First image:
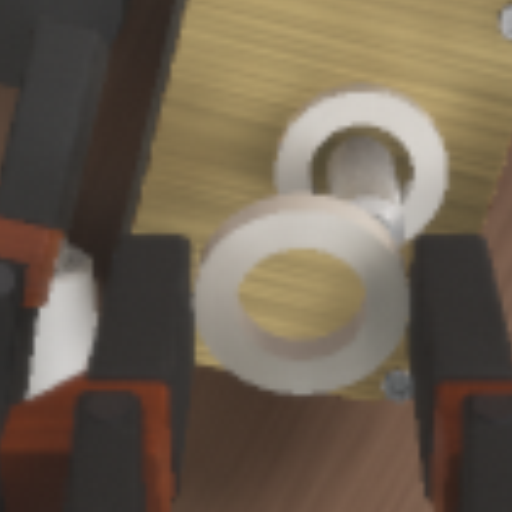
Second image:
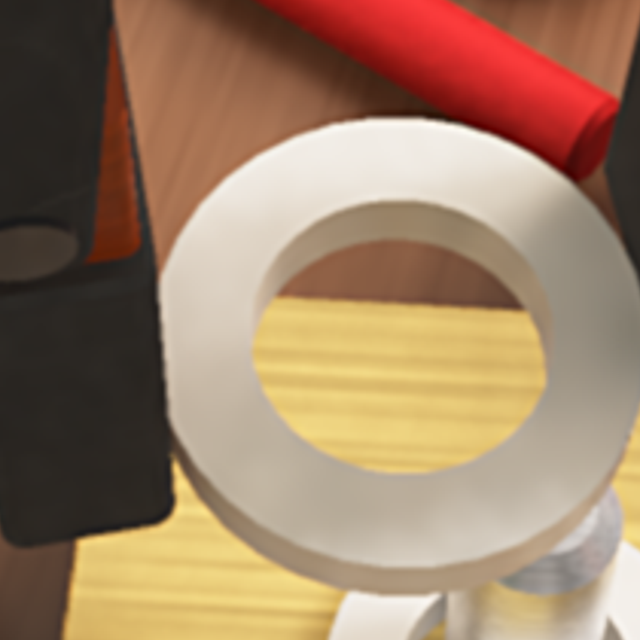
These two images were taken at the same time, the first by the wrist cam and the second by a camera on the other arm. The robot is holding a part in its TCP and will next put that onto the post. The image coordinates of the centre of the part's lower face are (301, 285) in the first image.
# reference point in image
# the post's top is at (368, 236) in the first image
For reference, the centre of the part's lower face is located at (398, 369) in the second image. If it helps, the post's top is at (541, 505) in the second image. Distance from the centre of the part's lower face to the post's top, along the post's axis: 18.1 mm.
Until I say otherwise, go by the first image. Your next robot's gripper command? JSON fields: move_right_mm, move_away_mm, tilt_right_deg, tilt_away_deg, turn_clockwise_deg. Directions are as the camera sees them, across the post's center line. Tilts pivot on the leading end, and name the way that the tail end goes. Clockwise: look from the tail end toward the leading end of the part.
{"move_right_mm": 9.6, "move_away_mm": 1.3, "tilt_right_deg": 0, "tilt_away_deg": -7, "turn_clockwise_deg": 0}

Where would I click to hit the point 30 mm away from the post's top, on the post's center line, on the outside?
(379, 331)

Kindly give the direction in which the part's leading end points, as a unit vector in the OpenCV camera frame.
[0.00, -0.45, 0.89]

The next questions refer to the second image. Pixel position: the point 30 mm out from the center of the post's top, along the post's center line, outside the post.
(580, 235)

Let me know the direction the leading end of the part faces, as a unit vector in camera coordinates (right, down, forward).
[-0.06, 0.51, 0.86]

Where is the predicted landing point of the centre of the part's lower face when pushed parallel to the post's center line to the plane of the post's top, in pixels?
(391, 521)

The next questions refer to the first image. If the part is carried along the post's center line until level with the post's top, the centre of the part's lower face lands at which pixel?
(301, 231)

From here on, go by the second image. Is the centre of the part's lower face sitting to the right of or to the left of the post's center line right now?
left

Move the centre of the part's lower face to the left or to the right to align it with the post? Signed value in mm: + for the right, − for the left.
9

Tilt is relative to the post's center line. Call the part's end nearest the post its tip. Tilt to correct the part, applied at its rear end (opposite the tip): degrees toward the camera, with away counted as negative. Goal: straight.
-6°

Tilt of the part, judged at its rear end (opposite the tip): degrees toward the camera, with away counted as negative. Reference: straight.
6°
